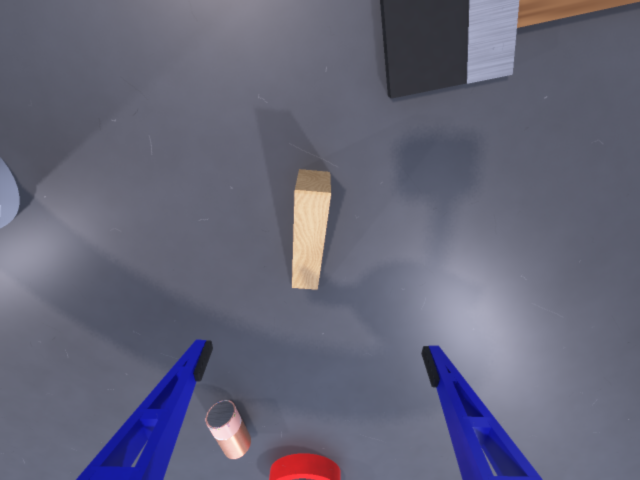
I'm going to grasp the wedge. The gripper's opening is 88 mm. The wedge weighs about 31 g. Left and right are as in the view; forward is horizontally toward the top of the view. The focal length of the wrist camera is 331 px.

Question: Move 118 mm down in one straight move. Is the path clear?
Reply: Yes.
